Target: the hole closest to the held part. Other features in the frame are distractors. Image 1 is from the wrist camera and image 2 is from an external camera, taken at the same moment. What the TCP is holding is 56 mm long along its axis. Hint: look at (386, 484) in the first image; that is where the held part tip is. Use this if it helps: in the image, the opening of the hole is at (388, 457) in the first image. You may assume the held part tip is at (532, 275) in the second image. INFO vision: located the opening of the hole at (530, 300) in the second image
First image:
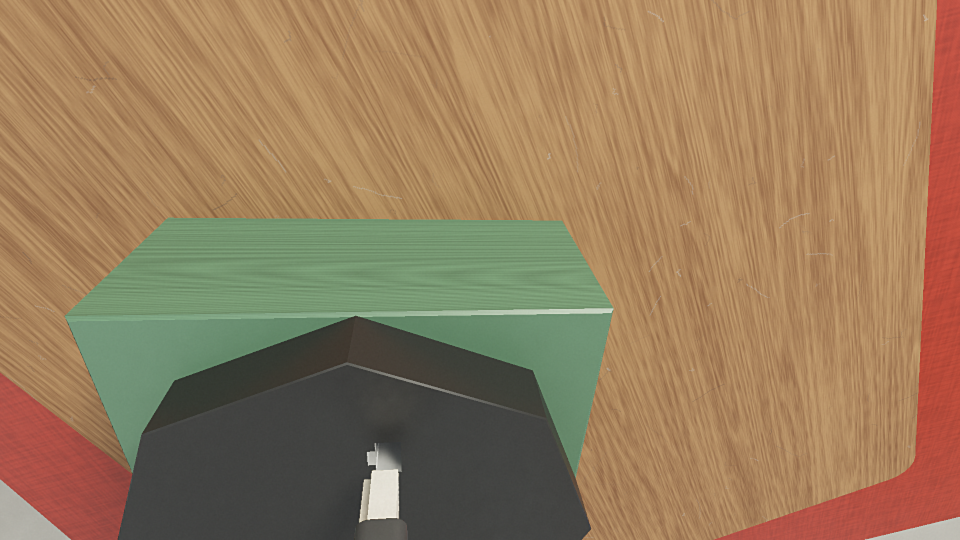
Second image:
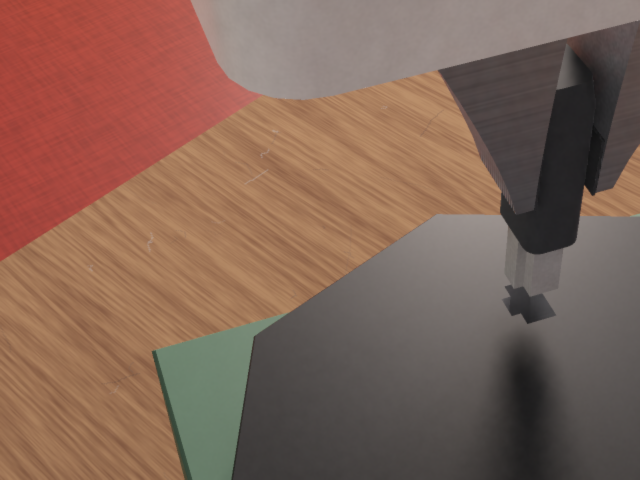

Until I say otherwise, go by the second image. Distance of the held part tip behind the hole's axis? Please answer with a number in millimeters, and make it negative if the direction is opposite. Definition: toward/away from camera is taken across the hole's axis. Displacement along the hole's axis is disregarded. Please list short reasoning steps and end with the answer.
The second image: leading end at (532, 275), hole at (530, 300)
The first image: leading end at (386, 484), hole at (388, 457)
Let g be the gap along the axis, d the offset away from the second image's camera, and s the offset to the right in the second image
s ≈ -0.1 mm
In the second image it looks 5.6 mm out along the axis: 0.67 g + 0.74 d = 5.6
In the first image it looks 6.5 mm out along the axis: 0.77 g - 0.58 d + 0.27 s = 6.5
Solving: g = 8.4 mm, d = -0.1 mm
Answer: -0.1
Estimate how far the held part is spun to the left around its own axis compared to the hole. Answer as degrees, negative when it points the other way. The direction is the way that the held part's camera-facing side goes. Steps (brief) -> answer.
Across its leading end, its midline runs from (513, 280) to (550, 269)
Matched to the hole, that would run from (513, 280) to (550, 269)
So it's rolled about 0°
Answer: 0
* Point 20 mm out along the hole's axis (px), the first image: (384, 525)
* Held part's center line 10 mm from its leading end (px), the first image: (383, 519)
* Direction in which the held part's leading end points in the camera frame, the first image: [-0.10, -0.50, 0.86]
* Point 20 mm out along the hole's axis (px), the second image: (536, 237)
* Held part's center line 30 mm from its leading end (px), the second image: (543, 172)
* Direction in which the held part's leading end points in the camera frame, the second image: [0.06, 0.71, 0.70]
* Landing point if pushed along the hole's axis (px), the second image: (529, 301)
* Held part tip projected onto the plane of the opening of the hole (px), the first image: (387, 457)
